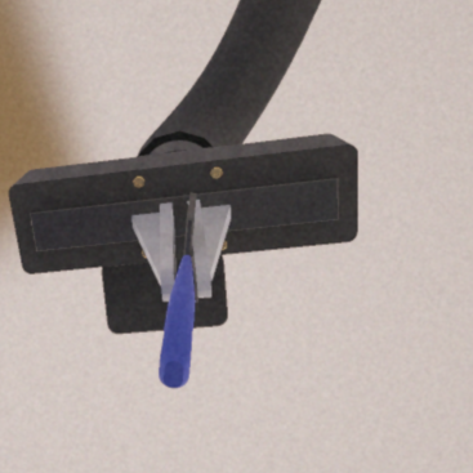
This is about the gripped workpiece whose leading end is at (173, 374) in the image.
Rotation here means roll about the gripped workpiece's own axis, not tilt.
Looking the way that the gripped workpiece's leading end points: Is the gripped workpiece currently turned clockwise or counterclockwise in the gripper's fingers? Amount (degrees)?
counterclockwise, 10 degrees

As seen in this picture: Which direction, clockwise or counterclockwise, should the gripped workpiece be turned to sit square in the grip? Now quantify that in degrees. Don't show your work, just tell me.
counterclockwise, 10 degrees

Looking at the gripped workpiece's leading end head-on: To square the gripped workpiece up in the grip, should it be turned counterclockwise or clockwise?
counterclockwise

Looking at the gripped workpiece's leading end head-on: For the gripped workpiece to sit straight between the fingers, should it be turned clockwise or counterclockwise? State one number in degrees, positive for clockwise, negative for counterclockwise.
-10
